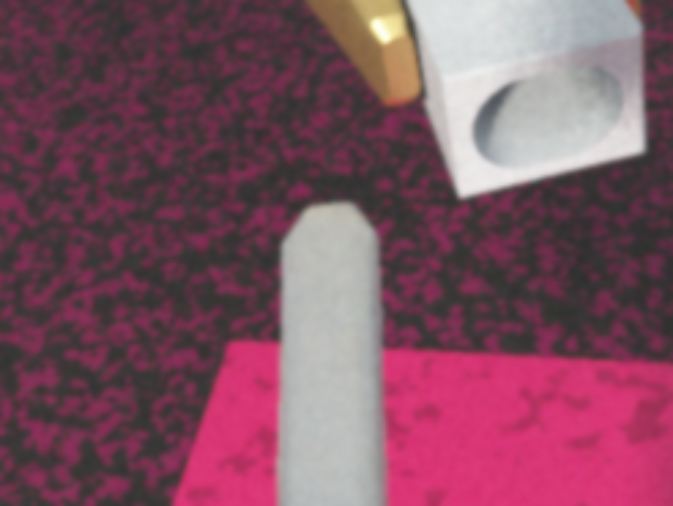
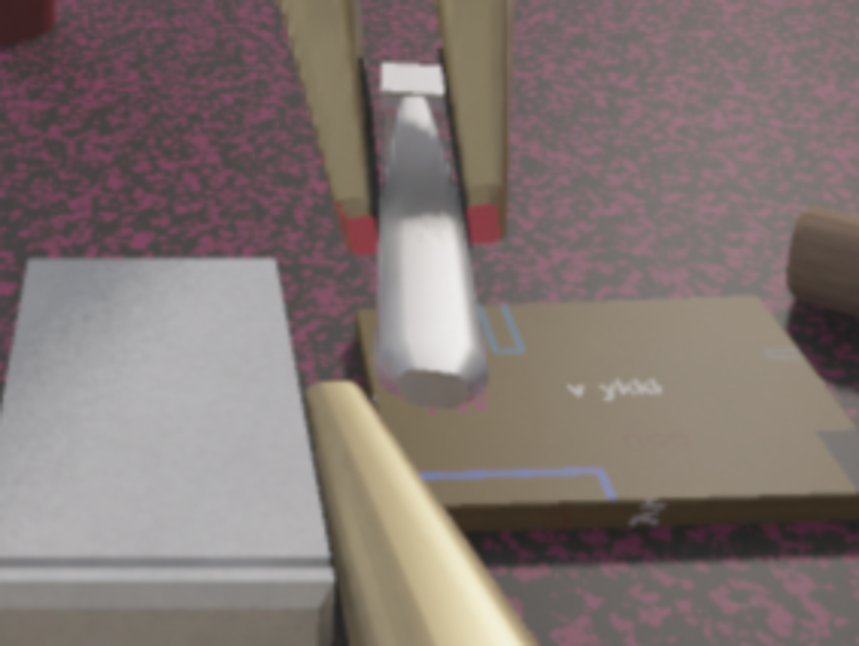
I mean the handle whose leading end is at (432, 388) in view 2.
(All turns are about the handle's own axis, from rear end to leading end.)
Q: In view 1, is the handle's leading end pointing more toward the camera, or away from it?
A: Away

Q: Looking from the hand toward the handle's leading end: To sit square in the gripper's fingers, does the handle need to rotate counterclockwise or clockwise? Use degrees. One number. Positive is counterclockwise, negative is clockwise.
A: -10.9

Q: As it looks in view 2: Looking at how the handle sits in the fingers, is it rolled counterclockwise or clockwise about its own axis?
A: Clockwise

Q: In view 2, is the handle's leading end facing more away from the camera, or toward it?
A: Toward
